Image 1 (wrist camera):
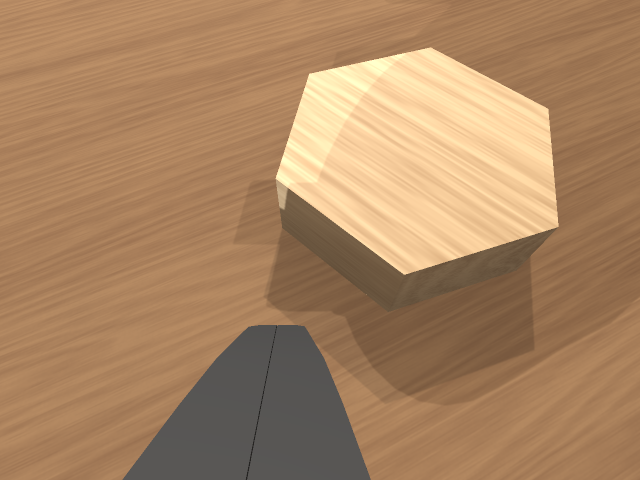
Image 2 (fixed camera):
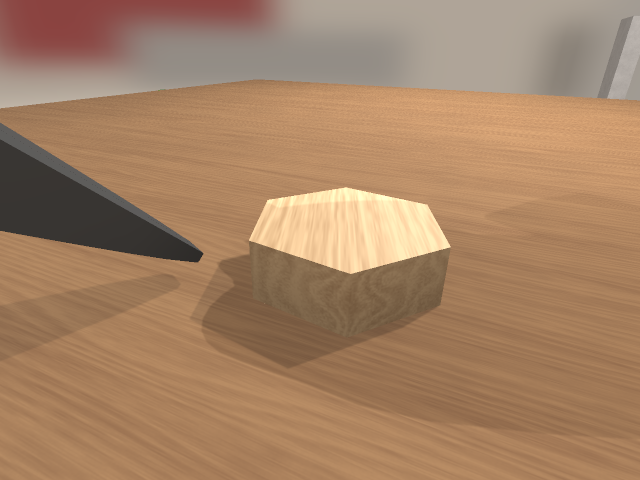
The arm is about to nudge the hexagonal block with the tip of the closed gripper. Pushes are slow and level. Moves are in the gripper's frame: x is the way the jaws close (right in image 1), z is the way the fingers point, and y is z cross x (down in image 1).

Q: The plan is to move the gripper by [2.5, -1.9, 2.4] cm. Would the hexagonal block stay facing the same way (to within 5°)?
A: Yes
